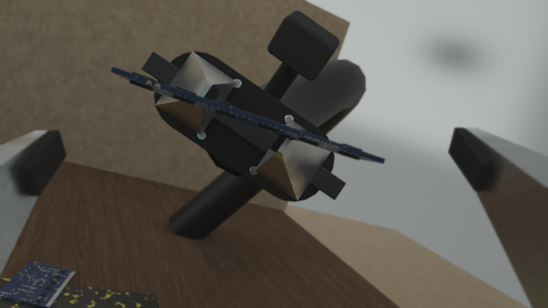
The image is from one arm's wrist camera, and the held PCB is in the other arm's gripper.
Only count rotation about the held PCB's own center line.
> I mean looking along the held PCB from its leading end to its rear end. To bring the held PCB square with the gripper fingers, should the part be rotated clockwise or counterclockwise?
Clockwise
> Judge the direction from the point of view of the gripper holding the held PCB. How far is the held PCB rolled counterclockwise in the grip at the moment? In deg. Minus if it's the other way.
-16
